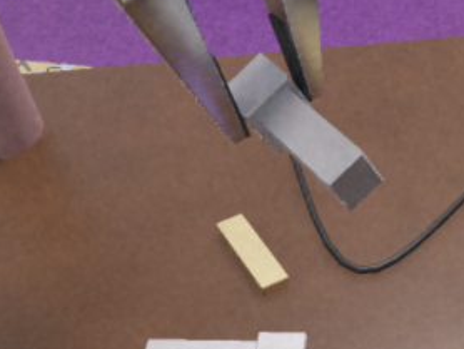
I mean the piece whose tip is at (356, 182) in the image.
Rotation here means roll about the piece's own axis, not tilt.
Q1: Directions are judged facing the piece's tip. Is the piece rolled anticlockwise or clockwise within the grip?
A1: Anticlockwise

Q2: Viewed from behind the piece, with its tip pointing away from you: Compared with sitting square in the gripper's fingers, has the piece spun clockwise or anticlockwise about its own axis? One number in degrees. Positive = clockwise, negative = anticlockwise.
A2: 16

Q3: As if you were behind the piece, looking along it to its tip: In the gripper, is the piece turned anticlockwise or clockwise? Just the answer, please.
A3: Clockwise

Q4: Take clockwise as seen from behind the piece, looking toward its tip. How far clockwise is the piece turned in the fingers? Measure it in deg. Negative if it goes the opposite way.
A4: 16
